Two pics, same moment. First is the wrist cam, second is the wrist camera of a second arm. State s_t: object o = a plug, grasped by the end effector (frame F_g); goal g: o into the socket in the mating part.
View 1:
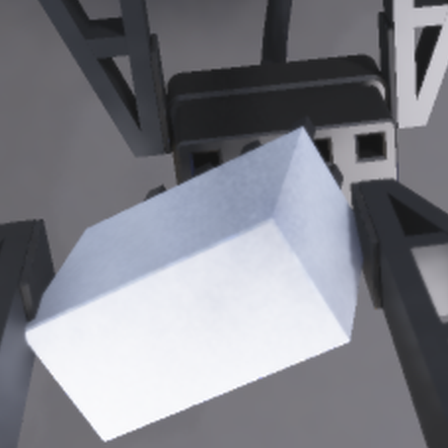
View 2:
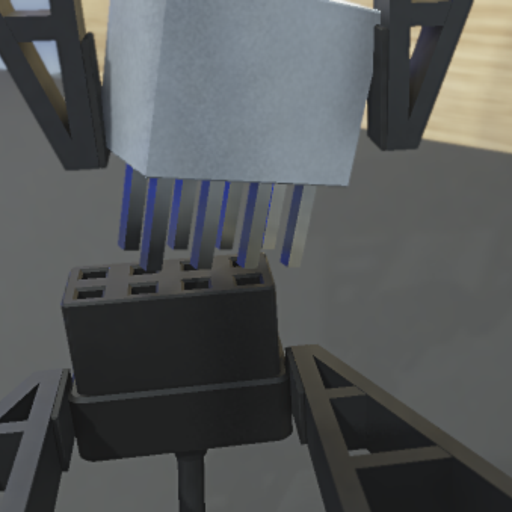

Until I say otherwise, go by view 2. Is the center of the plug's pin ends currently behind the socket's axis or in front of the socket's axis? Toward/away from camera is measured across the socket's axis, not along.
in front
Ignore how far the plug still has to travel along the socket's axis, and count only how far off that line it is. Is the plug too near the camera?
Yes
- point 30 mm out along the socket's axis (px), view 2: (145, 77)
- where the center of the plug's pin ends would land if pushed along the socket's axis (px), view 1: (244, 174)
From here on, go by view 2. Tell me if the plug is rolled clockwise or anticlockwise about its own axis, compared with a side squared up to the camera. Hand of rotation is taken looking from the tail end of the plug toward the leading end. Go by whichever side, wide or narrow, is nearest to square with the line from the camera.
anticlockwise
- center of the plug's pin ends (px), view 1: (245, 184)
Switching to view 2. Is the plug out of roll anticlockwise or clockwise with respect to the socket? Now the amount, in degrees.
25° anticlockwise
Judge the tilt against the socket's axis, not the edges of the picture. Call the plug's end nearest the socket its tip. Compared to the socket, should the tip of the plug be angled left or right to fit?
Right.
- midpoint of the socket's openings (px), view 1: (292, 181)
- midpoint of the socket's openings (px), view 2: (169, 276)
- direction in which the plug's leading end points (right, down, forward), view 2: [-0.21, 0.88, 0.42]
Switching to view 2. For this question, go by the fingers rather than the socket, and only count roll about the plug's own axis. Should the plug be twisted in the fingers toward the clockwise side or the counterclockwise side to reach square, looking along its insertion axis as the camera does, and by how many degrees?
the clockwise side, 25 degrees
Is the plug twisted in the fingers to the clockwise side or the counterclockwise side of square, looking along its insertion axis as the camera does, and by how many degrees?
the counterclockwise side, 25 degrees
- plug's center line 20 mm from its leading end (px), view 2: (232, 126)
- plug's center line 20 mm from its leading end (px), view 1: (217, 252)
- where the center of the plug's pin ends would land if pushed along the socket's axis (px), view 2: (213, 277)
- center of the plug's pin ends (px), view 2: (211, 256)
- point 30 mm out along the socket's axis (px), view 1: (315, 280)
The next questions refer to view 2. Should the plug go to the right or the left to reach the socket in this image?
The left
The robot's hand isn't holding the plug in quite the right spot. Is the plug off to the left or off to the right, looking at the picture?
It's off to the right.
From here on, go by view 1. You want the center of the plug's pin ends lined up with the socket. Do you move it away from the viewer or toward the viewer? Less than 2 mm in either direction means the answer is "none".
away
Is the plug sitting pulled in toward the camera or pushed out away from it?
Pulled in toward the camera, 2.5 mm.
